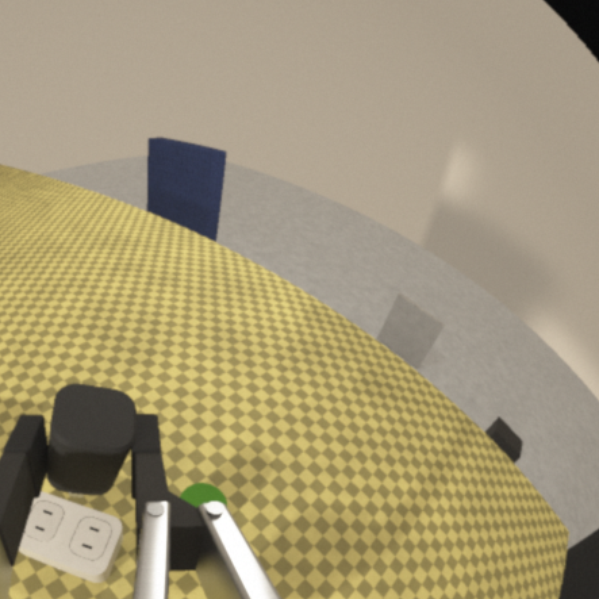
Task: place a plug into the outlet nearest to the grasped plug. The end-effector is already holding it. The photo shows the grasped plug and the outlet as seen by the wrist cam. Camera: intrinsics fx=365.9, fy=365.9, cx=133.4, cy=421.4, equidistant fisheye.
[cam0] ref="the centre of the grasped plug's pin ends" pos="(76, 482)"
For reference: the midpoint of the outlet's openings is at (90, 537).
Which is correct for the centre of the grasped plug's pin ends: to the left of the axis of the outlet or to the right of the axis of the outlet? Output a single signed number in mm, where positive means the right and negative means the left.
1.3
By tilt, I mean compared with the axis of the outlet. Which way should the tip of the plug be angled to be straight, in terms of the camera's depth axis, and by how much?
Toward the camera, 9°
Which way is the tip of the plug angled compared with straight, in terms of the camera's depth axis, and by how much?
Away from the camera, 9°
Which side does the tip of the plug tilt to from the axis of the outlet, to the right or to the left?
Left
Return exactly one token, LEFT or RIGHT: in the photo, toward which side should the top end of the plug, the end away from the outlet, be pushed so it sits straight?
LEFT
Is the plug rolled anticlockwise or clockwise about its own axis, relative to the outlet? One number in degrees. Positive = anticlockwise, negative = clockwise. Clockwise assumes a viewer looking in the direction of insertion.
19
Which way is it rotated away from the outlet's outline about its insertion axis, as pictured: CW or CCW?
CCW
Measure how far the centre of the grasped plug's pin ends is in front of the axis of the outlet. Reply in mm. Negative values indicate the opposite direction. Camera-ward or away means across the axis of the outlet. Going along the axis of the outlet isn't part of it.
2.8
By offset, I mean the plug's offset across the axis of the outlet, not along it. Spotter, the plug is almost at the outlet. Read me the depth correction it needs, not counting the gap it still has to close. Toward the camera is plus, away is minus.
-2.8 mm
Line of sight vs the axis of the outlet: 21°
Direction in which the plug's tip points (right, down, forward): [-0.24, 0.54, 0.81]
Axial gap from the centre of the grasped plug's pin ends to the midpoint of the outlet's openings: 79.1 mm
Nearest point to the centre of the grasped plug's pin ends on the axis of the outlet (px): (72, 478)
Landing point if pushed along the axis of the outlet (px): (93, 541)
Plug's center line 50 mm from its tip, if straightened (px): (58, 412)
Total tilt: 15°
